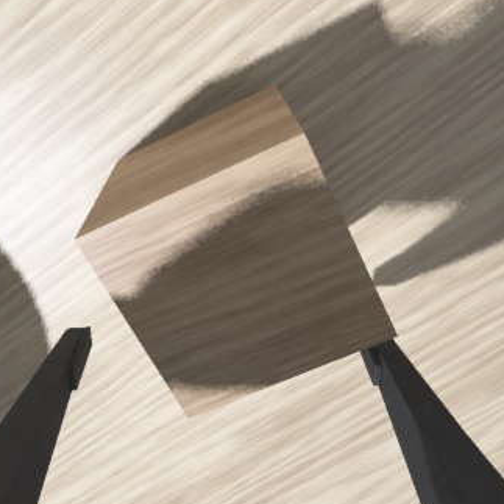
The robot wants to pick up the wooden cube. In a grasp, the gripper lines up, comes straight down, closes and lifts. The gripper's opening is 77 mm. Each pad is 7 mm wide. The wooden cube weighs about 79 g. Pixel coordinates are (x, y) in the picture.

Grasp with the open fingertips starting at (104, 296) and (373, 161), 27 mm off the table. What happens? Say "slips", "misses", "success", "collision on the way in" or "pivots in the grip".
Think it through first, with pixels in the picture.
Way in: clear.
The fingers overlap it by 24 mm from their tips.
Width at the pads: 50 mm
Once gripped, the pads press on it head-on.
Weight: about 79 g
Center of mass: (236, 234), 2 mm horizontally from the middle of where it's gripped
The pads can hold that.
Answer: success
